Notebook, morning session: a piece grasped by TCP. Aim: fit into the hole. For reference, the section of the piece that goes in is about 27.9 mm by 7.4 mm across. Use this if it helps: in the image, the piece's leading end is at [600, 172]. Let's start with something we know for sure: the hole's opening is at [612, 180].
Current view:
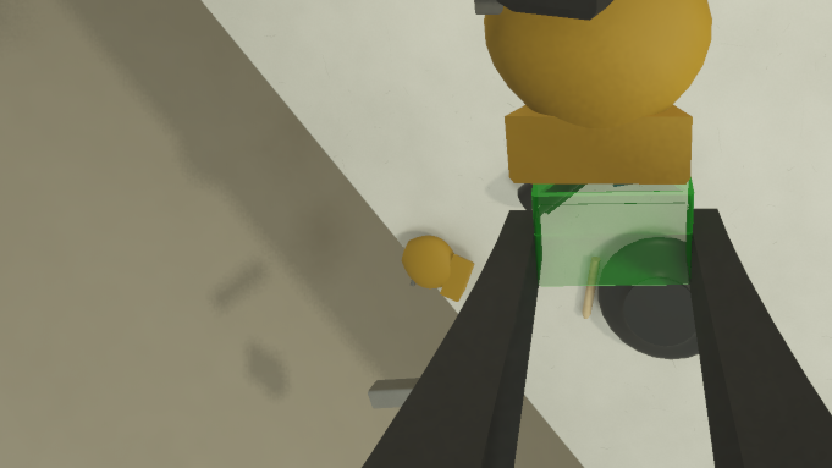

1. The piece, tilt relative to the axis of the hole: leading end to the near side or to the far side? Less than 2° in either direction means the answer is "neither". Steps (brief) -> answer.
If it were straight, the piece would be seen about 60° from end-on
It's seen about 61° from end-on
Its rear end leans 61 - 60 = 1° to the far side, so its leading end points to the near side
Final answer: neither
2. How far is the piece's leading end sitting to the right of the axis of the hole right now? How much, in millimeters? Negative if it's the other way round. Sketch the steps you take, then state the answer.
Leading end at [600, 172], hole at [612, 180]
Gap along the axis ≈ 23.3 mm
Pushed straight in, it lands at [603, 290]
Its miss has a component of 11.1 px left
Scale that way ≈ 5.13 px/mm
Offset = 11.1 / 5.13 = 2.2 mm
Final answer: -2.2
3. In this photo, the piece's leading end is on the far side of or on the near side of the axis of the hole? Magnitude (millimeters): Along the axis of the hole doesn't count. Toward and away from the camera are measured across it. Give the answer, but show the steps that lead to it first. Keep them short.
Leading end at [600, 172], hole at [612, 180]
Gap along the axis ≈ 23.3 mm
Pushed straight in, it lands at [603, 290]
Its miss has a component of 108.7 px to the near side
Scale that way ≈ 2.93 px/mm
Offset = 108.7 / 2.93 = 37.1 mm
Final answer: Near side, 37.1 mm
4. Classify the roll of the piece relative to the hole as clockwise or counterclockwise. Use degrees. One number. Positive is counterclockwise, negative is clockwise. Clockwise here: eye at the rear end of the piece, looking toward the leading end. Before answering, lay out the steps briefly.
Across its leading end, its midline runs from [520, 172] to [682, 173]
Matched to the hole, that would run from [519, 174] to [681, 171]
So it's rolled about 2° clockwise
Final answer: -2
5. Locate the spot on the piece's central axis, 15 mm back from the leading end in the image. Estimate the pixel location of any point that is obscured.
[598, 85]
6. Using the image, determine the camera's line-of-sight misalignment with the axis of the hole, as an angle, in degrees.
59°
